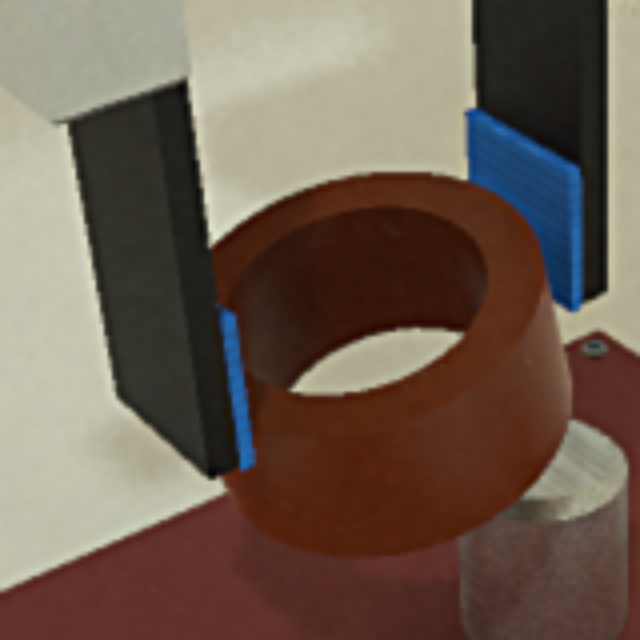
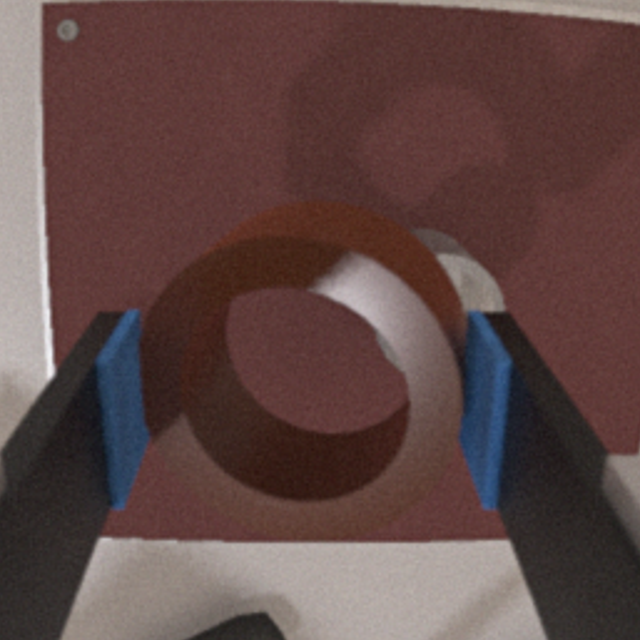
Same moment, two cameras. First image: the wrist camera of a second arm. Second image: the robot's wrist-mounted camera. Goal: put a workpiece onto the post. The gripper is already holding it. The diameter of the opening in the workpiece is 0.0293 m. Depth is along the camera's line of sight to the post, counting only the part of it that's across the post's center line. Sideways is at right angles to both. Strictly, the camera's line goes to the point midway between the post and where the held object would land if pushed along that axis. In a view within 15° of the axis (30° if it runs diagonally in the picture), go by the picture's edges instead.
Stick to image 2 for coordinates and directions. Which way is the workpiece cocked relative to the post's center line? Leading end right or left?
Right
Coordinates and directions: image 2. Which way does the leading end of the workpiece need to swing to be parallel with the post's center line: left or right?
Left
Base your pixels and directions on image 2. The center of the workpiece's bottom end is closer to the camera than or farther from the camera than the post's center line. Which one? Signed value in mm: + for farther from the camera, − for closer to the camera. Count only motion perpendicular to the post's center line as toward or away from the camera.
-9
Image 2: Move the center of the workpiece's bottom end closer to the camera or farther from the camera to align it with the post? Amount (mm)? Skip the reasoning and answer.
Farther, 9 mm
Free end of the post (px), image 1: (540, 456)
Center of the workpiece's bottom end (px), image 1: (395, 418)
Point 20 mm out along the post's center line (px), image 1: (536, 319)
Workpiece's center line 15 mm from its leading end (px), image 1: (365, 326)
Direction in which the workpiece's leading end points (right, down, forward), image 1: [0.14, 0.70, 0.70]
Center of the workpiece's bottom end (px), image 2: (324, 342)
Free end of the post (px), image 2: (442, 322)
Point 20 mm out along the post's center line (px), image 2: (468, 363)
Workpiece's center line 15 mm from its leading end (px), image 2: (300, 385)
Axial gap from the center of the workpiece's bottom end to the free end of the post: 14 mm
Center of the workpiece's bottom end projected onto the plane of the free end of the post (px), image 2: (319, 315)
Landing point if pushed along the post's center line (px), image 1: (402, 515)
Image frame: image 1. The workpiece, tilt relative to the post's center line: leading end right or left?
Right
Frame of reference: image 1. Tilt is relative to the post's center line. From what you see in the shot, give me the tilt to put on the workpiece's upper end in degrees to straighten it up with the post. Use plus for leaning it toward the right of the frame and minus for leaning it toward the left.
9°
